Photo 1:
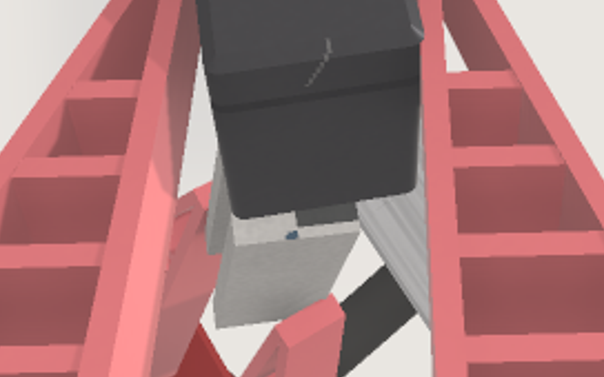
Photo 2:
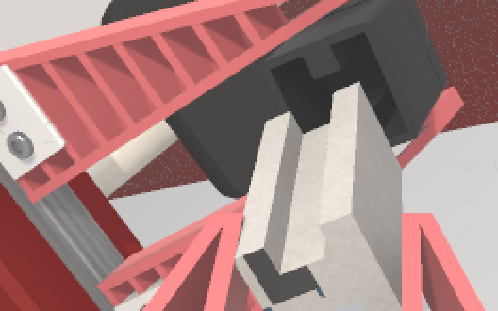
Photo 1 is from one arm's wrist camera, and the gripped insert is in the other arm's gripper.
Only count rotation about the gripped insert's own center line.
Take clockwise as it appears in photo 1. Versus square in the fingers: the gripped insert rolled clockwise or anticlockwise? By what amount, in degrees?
clockwise, 24°

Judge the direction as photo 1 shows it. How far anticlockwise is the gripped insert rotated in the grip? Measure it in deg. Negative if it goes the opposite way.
-24

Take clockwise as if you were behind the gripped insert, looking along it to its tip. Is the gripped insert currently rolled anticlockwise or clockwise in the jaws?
anticlockwise

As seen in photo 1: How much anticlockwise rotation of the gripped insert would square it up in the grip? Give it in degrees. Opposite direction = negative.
24
